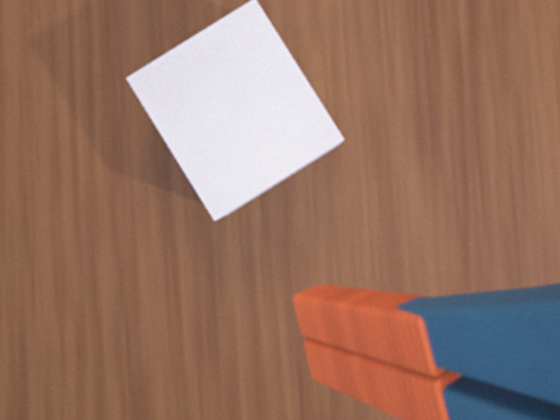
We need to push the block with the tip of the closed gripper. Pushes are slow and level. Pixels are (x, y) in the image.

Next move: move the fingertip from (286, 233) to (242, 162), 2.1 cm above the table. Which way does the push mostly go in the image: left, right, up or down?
up

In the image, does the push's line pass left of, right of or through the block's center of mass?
Left of it

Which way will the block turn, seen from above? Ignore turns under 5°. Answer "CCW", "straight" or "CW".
CW
